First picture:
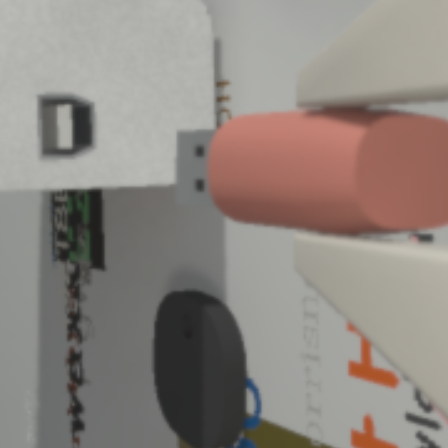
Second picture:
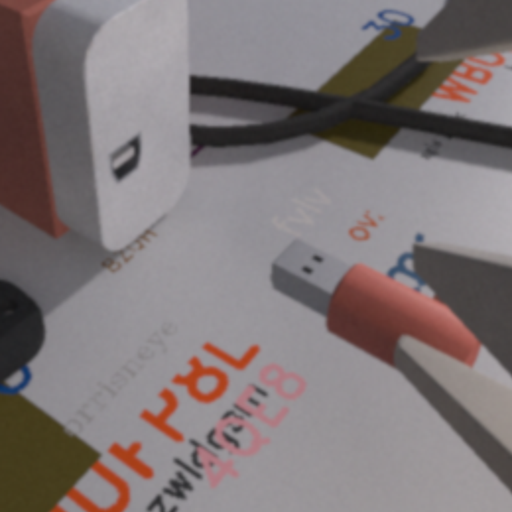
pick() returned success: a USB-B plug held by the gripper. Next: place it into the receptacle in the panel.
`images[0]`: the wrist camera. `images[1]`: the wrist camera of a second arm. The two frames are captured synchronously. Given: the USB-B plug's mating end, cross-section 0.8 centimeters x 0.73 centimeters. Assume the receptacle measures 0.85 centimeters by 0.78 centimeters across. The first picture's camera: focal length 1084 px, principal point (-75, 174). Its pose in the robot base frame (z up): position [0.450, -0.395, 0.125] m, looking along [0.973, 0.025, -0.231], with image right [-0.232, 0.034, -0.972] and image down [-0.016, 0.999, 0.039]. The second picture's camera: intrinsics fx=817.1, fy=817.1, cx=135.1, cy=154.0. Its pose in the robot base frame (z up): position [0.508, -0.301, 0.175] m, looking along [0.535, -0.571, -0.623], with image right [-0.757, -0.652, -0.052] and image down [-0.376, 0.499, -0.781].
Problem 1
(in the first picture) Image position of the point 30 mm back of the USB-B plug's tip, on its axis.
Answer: (379, 171)
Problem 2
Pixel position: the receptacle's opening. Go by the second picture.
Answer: (126, 159)
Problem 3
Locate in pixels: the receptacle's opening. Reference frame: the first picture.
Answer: (66, 126)
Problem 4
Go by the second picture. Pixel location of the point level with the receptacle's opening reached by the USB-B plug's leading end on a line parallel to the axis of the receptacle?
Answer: (108, 173)
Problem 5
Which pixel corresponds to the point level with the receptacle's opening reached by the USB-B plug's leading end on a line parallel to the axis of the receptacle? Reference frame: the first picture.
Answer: (67, 164)
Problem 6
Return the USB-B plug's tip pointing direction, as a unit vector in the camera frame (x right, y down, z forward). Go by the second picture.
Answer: [-0.76, -0.38, 0.53]
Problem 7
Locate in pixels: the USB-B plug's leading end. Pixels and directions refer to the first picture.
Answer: (205, 167)
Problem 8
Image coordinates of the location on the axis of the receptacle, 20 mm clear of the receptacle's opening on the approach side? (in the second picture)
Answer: (202, 198)
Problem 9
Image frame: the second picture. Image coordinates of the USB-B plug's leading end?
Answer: (282, 264)
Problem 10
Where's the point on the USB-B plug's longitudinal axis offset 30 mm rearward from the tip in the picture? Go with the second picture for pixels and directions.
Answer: (443, 349)
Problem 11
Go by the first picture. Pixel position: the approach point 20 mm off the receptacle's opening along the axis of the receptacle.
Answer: (121, 122)
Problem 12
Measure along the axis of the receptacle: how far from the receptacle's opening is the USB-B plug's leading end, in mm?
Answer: 42.1 mm
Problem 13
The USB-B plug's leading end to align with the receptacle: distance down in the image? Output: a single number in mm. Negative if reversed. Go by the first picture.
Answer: -5.7
